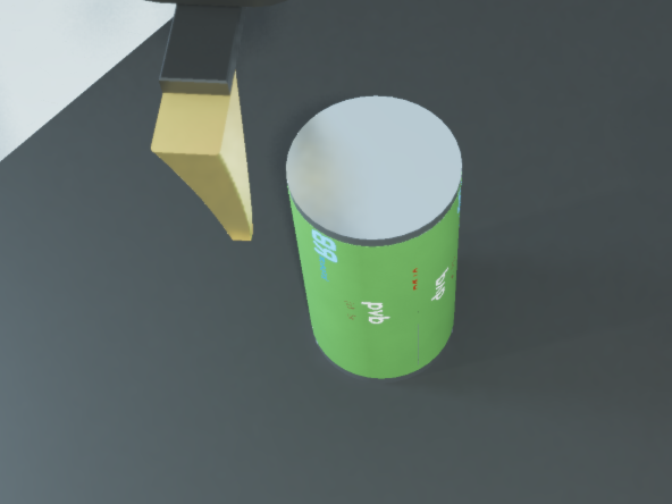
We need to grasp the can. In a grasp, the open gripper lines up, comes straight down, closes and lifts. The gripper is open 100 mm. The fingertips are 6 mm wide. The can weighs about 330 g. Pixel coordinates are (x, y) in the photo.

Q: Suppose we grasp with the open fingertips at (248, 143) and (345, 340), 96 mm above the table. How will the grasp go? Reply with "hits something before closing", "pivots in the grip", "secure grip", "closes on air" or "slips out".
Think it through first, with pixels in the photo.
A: Way in: clear.
The fingers overlap it by 26 mm from their tips.
They meet a corner or a slope.
That's too steep for friction to hold.
Answer: slips out
